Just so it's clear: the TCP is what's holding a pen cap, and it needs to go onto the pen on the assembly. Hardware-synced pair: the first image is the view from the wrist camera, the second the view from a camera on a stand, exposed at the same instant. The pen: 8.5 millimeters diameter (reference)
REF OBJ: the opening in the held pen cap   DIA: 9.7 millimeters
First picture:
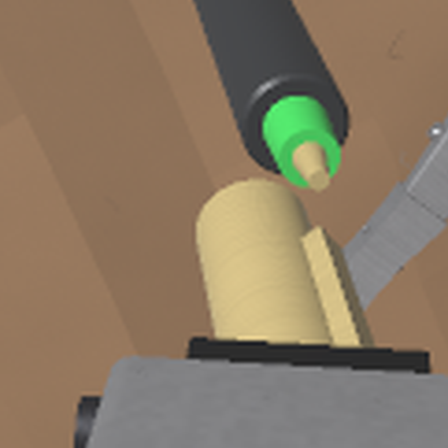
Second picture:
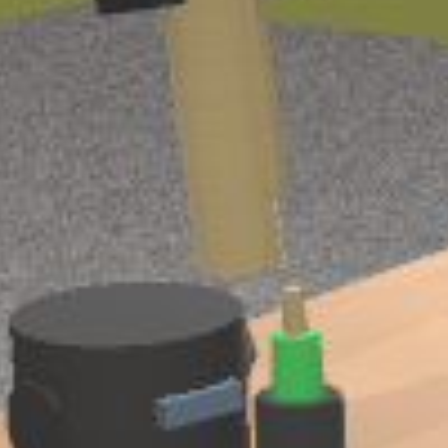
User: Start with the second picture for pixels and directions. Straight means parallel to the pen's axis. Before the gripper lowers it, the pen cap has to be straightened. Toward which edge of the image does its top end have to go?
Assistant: Right
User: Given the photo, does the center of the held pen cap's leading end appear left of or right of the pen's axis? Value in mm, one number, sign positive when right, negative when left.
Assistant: -7.8
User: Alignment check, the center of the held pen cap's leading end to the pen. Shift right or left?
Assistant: right
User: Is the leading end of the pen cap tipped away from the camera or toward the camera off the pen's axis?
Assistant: away
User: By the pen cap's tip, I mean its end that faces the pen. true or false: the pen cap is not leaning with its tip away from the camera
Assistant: false
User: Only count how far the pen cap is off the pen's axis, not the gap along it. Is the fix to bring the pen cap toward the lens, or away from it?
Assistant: Toward the lens, 5.4 mm.
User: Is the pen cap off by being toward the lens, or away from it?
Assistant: Away from the lens, 5.4 mm.
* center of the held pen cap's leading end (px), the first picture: (252,228)
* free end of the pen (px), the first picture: (319,180)
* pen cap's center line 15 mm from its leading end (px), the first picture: (270,299)
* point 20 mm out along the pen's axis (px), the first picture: (352,257)
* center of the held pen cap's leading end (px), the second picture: (241,264)
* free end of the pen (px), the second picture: (293,289)
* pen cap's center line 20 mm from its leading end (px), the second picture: (224,139)
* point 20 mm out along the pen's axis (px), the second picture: (287,160)
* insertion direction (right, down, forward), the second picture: [0.03, 0.94, 0.35]
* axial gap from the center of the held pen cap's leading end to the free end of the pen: 2.8 mm
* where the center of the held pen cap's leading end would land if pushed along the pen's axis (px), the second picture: (242,282)
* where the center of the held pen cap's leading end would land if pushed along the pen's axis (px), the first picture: (248,218)
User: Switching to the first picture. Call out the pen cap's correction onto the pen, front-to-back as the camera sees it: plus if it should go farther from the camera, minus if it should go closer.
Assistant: -1.3 mm
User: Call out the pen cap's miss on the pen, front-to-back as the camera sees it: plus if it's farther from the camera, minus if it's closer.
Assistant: +1.3 mm
